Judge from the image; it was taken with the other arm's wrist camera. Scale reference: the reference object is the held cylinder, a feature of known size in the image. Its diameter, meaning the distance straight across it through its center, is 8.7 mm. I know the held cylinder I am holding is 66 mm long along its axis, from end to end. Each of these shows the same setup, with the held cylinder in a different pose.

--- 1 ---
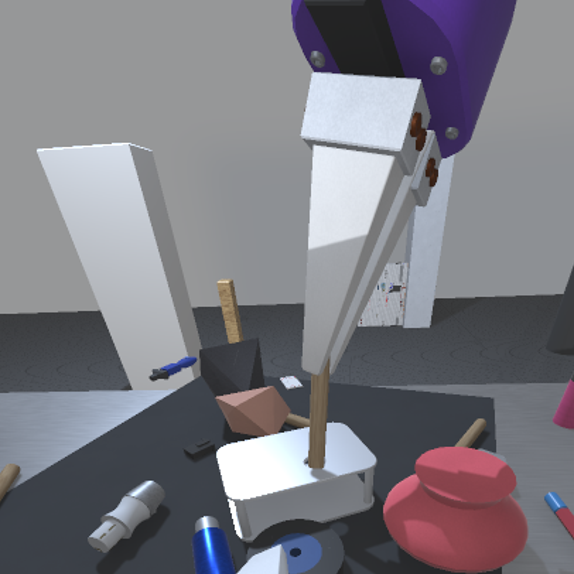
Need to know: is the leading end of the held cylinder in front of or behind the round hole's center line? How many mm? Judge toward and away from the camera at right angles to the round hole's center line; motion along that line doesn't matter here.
In front, 9.1 mm
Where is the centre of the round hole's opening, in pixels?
(314, 461)

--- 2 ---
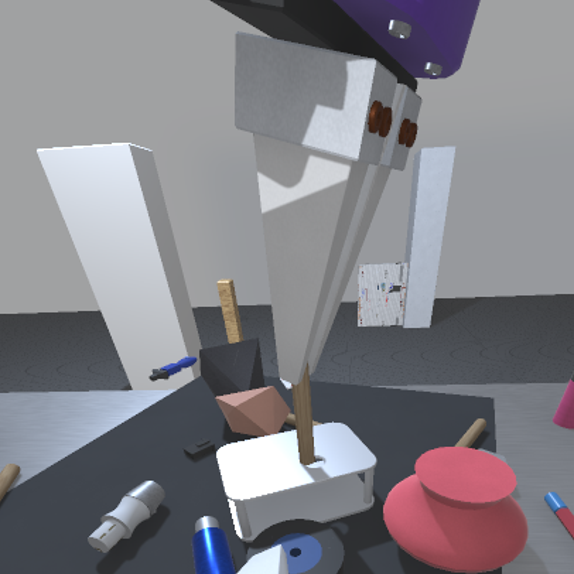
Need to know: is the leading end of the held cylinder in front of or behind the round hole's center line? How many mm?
0.0 mm
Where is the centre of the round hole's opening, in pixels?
(314, 461)

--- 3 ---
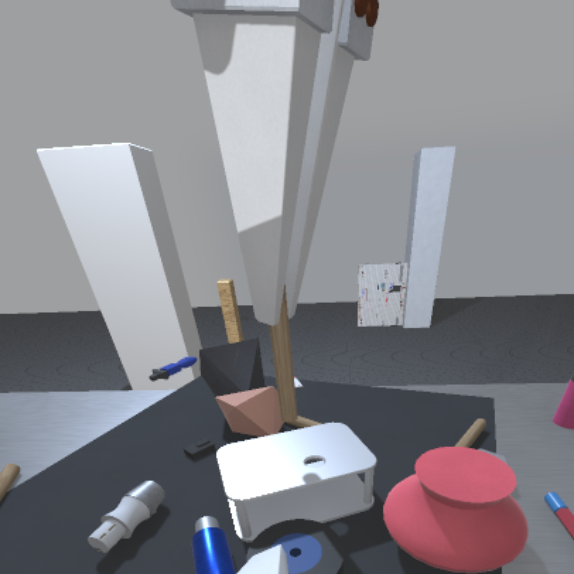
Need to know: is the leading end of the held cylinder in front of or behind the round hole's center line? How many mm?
Behind, 5.7 mm
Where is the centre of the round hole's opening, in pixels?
(314, 461)

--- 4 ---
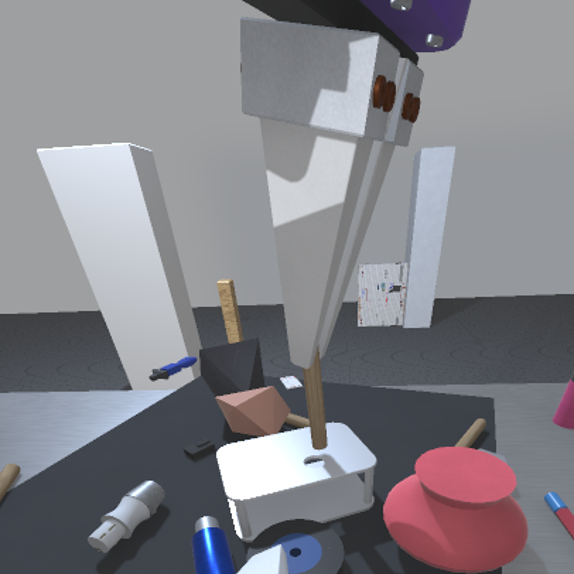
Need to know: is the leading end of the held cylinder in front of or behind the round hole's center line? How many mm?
Behind, 7.2 mm
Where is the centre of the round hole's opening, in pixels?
(314, 461)
